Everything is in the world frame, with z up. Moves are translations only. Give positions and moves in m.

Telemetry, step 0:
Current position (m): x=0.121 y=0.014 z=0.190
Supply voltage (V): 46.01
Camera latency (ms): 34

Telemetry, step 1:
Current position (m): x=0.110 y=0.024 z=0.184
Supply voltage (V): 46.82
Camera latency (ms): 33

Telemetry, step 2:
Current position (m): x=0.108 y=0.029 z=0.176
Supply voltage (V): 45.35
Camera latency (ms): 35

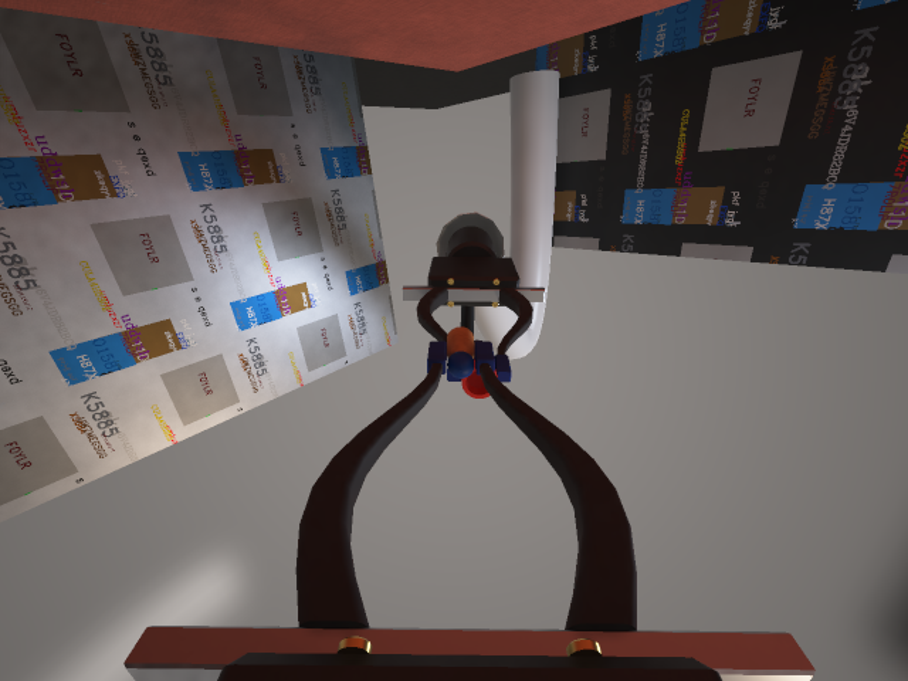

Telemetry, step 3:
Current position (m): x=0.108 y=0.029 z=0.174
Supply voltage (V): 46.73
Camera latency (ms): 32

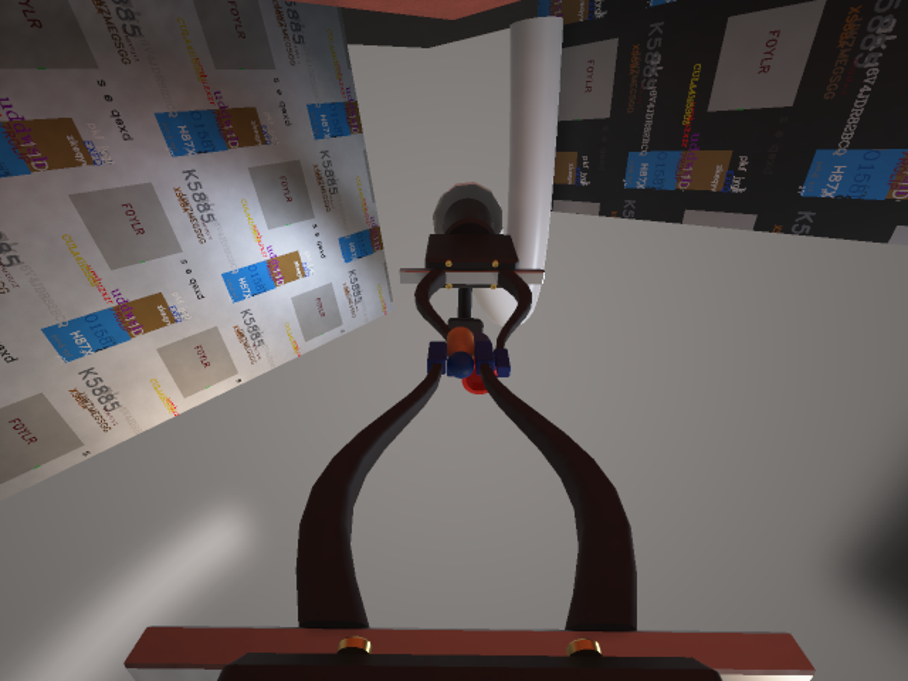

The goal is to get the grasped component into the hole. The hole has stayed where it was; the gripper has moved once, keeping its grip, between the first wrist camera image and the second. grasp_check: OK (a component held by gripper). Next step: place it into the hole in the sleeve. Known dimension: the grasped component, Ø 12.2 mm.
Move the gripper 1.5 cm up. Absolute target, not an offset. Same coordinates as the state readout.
x=0.108 y=0.029 z=0.189

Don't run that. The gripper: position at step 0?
x=0.121 y=0.014 z=0.190

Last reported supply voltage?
46.73 V
